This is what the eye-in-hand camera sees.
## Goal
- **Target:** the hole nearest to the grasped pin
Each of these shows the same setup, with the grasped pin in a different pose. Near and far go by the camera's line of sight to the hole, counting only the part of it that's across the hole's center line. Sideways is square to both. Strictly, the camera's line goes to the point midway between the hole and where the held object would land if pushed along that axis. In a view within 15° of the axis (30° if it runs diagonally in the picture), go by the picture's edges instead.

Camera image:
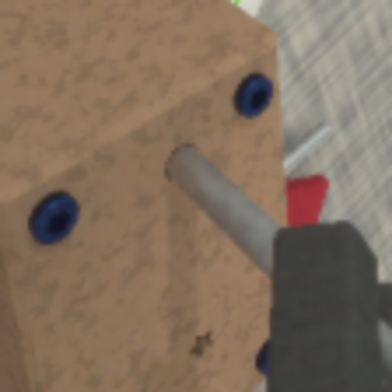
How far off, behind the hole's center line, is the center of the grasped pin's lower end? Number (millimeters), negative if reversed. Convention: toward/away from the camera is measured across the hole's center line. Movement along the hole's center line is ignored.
0.0
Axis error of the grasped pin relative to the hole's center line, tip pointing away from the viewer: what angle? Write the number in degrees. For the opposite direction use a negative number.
0

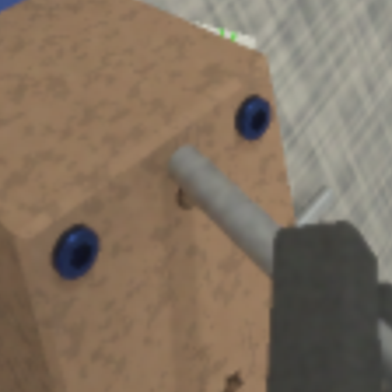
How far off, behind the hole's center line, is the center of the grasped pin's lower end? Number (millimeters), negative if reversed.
-5.6

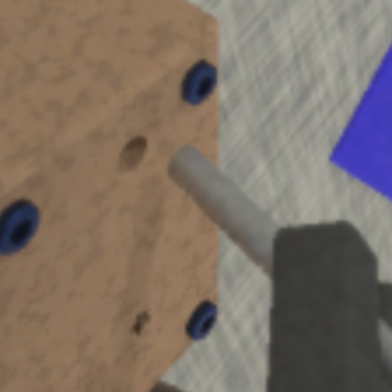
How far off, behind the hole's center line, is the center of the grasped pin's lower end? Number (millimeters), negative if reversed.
2.4
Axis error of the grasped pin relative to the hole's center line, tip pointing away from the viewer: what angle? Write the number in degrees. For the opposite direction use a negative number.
10

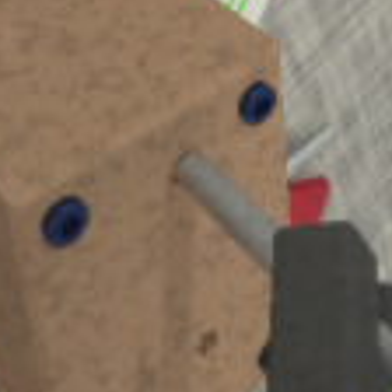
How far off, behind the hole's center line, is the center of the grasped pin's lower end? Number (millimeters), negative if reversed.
-2.4
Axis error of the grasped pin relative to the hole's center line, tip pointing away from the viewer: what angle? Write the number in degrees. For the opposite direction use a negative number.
4

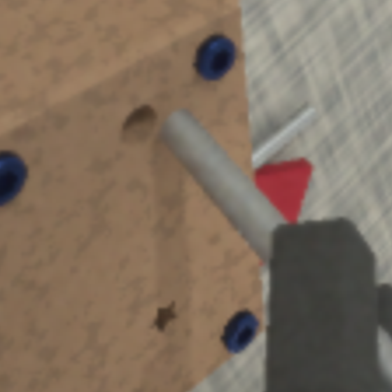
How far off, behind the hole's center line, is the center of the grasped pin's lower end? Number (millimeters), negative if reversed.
2.8
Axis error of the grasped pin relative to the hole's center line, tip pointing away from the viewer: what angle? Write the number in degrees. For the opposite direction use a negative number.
-12

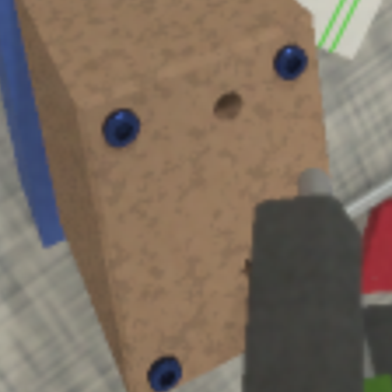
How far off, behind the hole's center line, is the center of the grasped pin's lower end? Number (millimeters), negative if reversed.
-0.4

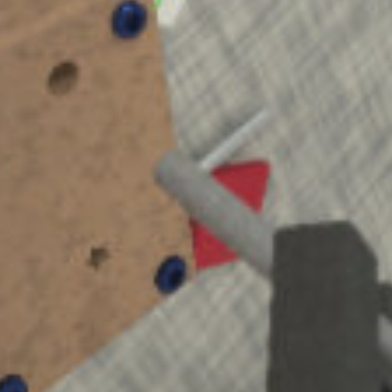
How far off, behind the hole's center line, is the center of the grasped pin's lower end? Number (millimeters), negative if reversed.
2.0
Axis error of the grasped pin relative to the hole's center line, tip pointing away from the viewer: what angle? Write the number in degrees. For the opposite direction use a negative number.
-6

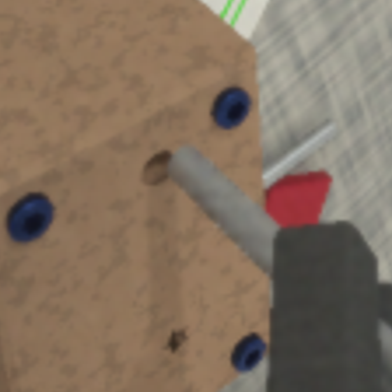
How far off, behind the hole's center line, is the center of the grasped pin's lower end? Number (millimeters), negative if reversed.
-3.5
